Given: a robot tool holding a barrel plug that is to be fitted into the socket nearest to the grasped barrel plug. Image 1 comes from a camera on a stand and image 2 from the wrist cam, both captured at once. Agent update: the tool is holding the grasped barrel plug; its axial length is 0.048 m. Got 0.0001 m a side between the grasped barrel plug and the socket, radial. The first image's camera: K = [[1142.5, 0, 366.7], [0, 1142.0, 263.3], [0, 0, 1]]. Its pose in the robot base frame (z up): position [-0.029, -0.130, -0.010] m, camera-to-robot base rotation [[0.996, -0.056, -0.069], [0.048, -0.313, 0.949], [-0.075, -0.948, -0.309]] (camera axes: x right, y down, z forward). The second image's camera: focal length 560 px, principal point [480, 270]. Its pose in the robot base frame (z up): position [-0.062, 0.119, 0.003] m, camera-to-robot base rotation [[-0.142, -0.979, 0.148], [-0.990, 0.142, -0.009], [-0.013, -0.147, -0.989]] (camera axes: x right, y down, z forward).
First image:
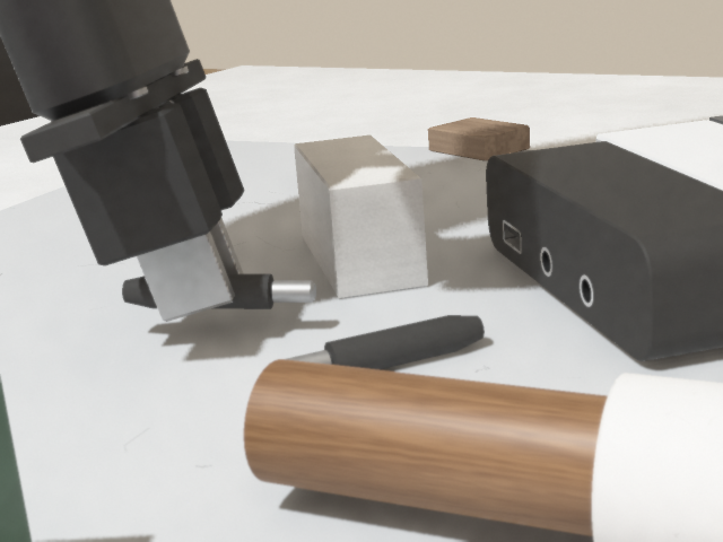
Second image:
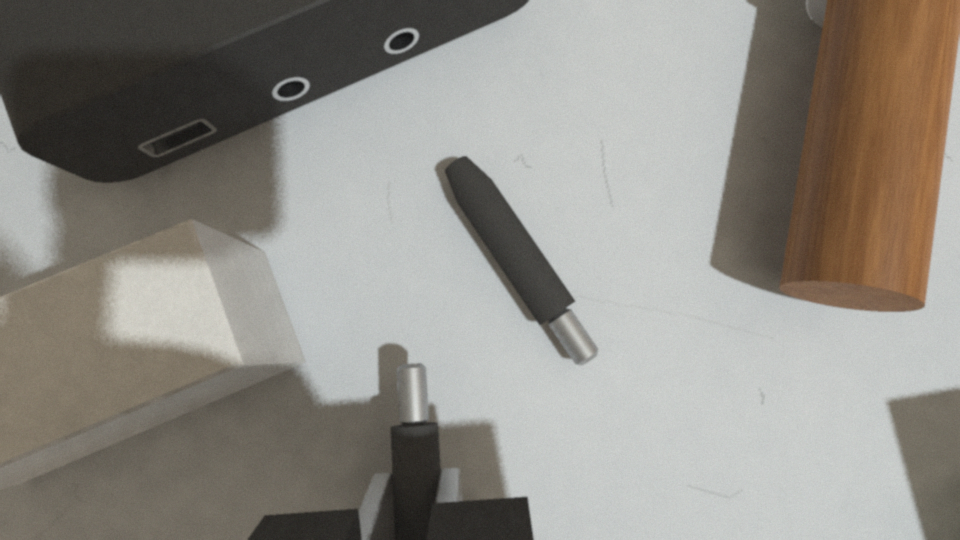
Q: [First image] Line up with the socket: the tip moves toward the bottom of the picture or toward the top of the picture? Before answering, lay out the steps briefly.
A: Tip at [314, 291], socket at [546, 261]
Gap along the axis ≈ 60.8 mm
Pushed straight in, it lands at [546, 256]
Its miss has a component of 5.2 px toward the top of the picture
Scale that way ≈ 3.89 px/mm
Offset = 5.2 / 3.89 = 1.3 mm
=> Down
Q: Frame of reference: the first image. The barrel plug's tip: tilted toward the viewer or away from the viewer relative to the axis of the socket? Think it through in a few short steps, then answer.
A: If it were straight, the barrel plug would be seen about 81° from end-on
It's seen about 100° from end-on
Its back end leans 100 - 81 = 19° away from the viewer, so its tip points toward the viewer
=> Toward
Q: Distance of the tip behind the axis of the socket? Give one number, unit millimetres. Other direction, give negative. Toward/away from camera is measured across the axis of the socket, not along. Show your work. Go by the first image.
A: The first image: tip at [314, 291], socket at [546, 261]
The second image: tip at [411, 363], socket at [291, 89]
Let g be the gap along the axis, d the offset away from the first image's camera, and s the offset downward in the first image
s ≈ -1.3 mm
In the first image it looks 56.7 mm out along the axis: 0.93 g + 0.35 d = 56.7
In the second image it looks -0.1 mm across the axis (right is positive): -0.89 d + 0.45 s = -0.1
Solving: g = 61.2 mm, d = -0.5 mm
=> -0.5
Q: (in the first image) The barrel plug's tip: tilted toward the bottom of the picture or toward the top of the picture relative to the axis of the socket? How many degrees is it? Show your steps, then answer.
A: Tip at [314, 291]
30 mm back along its center line: [196, 291]
If it were straight, that would be at [193, 310]
The difference has a component of 18.6 px toward the top of the picture
At about 4.08 px/mm, that's 18.6 / 4.08 = 4.6 mm
Its back end leans asin(4.6 / 30) = 9° that way, so its tip points toward the bottom of the picture
=> 9° down
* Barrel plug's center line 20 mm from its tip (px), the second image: [417, 476]
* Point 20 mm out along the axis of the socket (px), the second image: [328, 174]
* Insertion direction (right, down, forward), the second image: [-0.42, -0.90, 0.14]
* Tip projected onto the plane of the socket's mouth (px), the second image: [289, 85]
